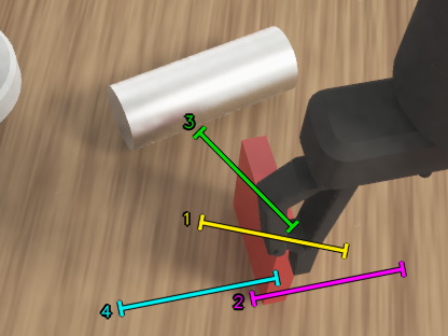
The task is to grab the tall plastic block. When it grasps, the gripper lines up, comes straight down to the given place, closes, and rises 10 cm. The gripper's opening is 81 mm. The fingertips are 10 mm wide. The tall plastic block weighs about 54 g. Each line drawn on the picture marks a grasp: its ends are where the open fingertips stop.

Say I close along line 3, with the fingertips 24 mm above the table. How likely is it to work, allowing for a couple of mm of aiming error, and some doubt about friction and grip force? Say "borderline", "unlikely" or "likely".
unlikely
